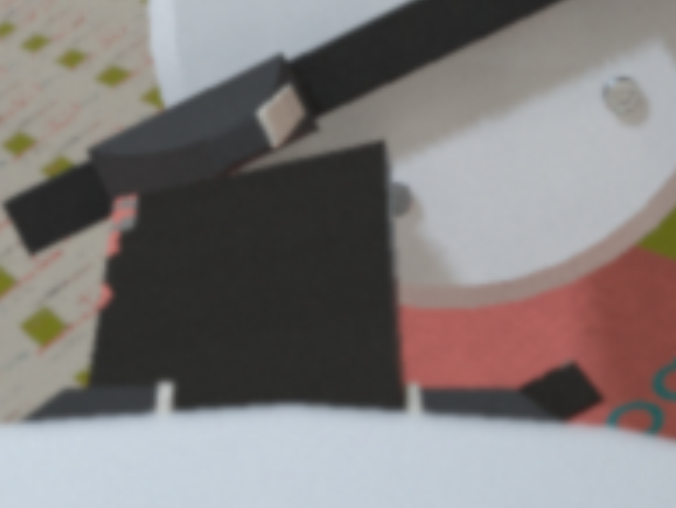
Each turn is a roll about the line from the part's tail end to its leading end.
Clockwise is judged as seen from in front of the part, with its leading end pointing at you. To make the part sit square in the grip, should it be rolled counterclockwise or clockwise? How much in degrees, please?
Counterclockwise, 17 degrees
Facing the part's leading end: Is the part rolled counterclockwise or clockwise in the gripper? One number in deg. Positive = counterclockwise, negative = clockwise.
-17
